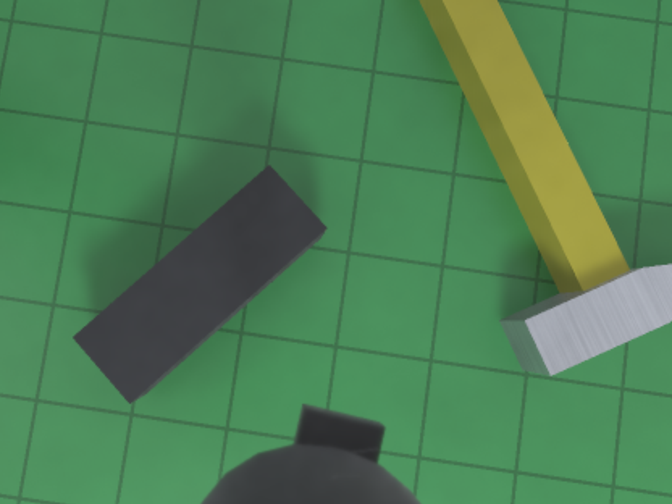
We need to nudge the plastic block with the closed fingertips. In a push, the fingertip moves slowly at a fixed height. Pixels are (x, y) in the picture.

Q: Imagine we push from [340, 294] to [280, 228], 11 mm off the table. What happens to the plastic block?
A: It slides, and turns counterclockwise by about 20° (seen from above).
